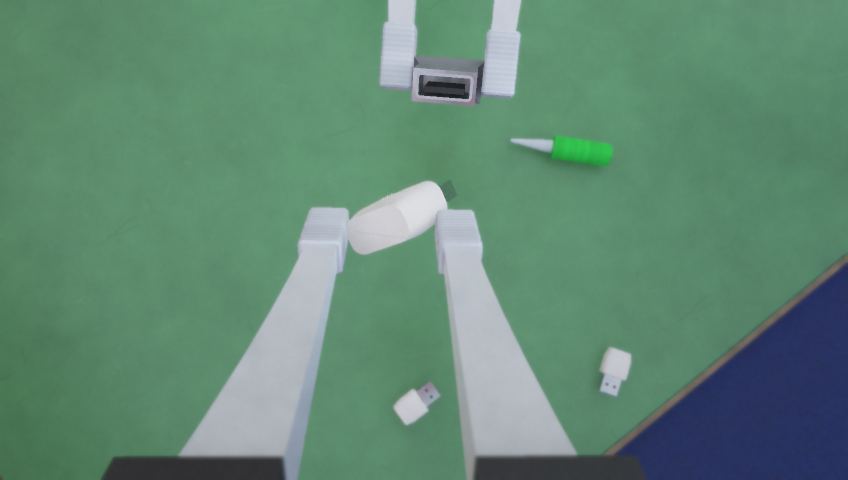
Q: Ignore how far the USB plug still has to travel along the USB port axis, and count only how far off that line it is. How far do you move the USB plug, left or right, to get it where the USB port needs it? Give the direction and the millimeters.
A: 2.0 mm right
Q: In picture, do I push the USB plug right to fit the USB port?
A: Yes
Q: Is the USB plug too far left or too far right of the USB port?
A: left
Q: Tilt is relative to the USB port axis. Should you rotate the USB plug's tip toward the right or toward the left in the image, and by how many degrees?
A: Toward the left, 19°
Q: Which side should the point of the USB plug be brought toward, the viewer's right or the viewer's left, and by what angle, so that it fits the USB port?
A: The viewer's left, 19°
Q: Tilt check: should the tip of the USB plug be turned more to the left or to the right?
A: left
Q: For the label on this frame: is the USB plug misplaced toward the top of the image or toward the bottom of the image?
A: Bottom
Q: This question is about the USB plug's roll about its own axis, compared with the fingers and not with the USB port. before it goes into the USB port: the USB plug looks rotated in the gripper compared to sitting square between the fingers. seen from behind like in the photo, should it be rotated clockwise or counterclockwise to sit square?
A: clockwise
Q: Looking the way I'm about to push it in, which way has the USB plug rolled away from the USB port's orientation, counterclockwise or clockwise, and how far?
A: Counterclockwise, 30°.
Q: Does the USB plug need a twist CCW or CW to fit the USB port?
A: It needs a 30° twist CW.
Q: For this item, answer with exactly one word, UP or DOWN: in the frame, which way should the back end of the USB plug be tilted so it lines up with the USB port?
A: DOWN
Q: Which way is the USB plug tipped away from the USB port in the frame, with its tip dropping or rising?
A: dropping
